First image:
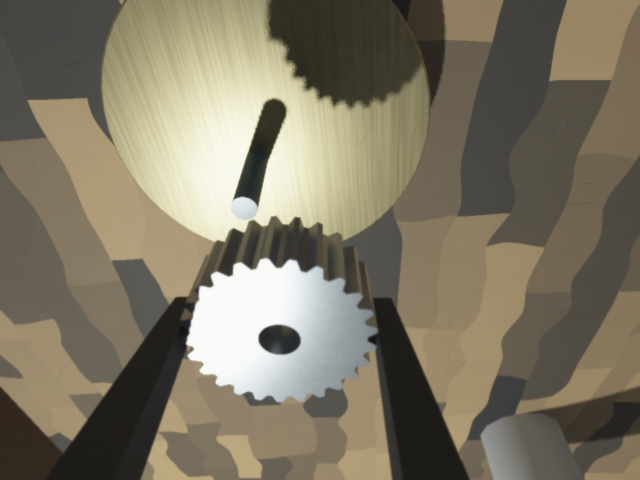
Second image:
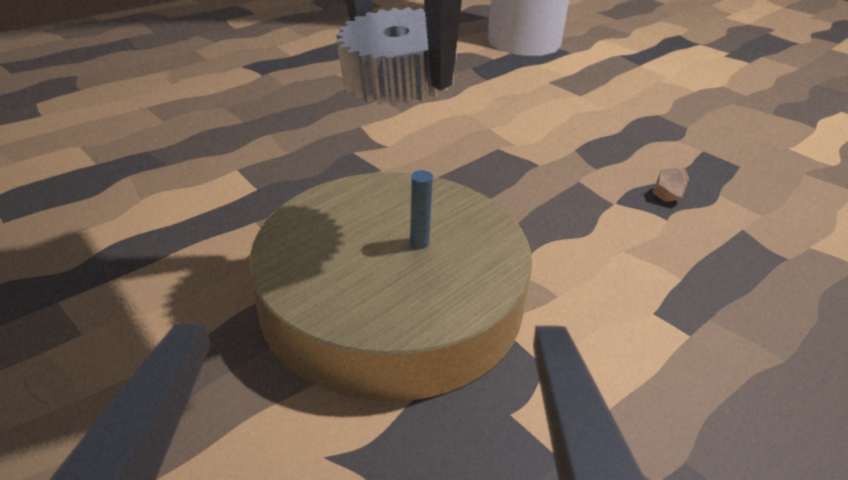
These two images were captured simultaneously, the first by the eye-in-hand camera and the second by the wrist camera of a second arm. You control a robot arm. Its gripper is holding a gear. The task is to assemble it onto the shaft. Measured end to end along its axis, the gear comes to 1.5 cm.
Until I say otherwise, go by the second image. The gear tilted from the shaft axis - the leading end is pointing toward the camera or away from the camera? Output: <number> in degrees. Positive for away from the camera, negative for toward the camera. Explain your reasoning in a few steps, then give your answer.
Leading end at [399, 76]
10 mm back along its center line: [397, 47]
If it were straight, that would be at [400, 46]
The difference has a component of 0.8 px toward the camera
At about 1.17 px/mm, that's 0.8 / 1.17 = 0.7 mm
Its back end leans asin(0.7 / 10) = 4° that way, so its leading end points away from the camera
=> 4
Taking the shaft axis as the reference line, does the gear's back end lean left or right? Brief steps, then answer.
Leading end at [399, 76]
10 mm back along its center line: [397, 47]
If it were straight, that would be at [400, 46]
The difference has a component of 2.6 px left
At about 3.14 px/mm, that's 2.6 / 3.14 = 0.8 mm
Its back end leans asin(0.8 / 10) = 5° that way, so its leading end points right
=> left
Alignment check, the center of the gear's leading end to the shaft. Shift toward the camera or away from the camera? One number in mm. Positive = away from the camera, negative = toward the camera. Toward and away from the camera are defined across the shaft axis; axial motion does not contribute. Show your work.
The second image: leading end at [399, 76], shaft at [422, 176]
The first image: leading end at [285, 289], shaft at [244, 209]
Let g be the gap along the axis, d the offset away from the second image's camera, and s the offset to the right in the second image
s ≈ -8.5 mm
In the second image it looks 32.4 mm out along the axis: 0.84 g + 0.53 d + 0.01 s = 32.4
In the first image it looks 13.2 mm across the axis (right is positive): 0.94 d - 0.34 s = 13.2
Solving: g = 31.8 mm, d = 11.0 mm
=> -11.0
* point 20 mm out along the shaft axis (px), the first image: [232, 255]
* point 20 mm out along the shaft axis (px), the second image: [424, 124]
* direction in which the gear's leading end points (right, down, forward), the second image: [0.05, 0.74, 0.68]
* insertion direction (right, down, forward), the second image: [-0.04, 0.78, 0.62]
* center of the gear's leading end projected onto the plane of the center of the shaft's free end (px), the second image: [398, 159]
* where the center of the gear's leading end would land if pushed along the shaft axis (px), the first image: [293, 209]
